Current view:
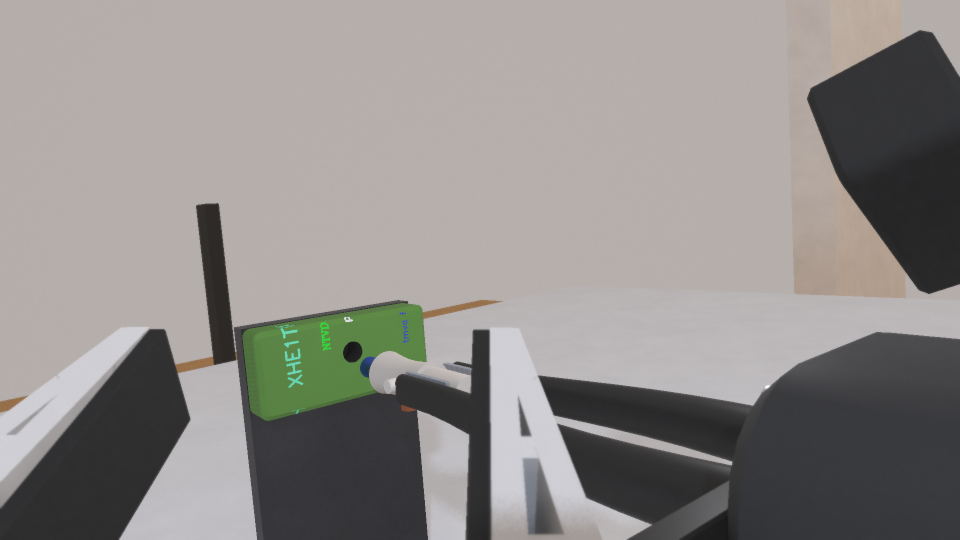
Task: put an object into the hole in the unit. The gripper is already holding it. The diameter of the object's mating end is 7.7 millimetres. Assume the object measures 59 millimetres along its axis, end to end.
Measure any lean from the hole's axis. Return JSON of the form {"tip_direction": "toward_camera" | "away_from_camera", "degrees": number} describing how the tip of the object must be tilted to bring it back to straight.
{"tip_direction": "away_from_camera", "degrees": 2.3}
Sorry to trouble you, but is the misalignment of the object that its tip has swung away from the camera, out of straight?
No
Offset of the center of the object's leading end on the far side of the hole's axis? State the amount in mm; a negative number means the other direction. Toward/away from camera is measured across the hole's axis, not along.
-7.5
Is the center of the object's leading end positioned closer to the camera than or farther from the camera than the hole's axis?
closer
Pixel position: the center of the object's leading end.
(368, 366)
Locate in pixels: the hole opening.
(352, 352)
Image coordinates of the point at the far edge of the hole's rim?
(361, 354)
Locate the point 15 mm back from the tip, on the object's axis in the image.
(390, 373)
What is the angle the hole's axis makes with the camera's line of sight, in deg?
28.2 degrees
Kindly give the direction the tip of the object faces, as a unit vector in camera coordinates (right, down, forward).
[-0.65, -0.04, 0.76]
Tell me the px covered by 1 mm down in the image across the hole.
2.5
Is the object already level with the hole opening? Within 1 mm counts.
no
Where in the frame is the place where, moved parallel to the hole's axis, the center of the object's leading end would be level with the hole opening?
(334, 356)
